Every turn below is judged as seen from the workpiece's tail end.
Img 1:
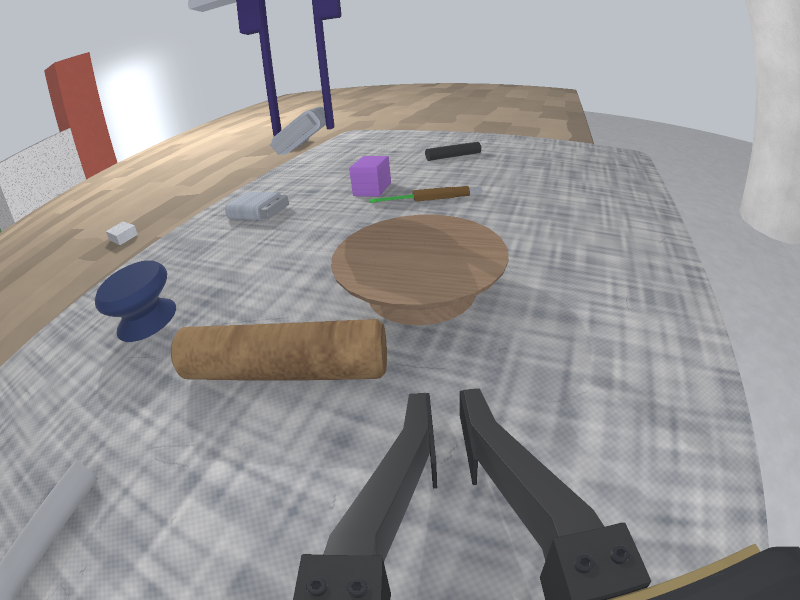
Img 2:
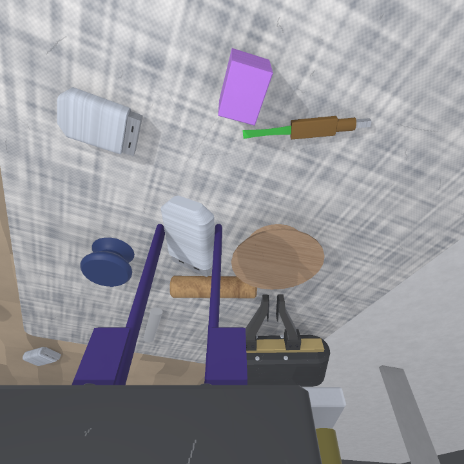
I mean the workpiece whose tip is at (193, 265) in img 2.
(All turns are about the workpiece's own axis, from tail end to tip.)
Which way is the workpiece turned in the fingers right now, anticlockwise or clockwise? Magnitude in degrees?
Clockwise, 31 degrees
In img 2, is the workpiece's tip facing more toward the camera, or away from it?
Away
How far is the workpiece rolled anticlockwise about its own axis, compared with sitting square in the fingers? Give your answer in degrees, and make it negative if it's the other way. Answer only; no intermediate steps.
-31
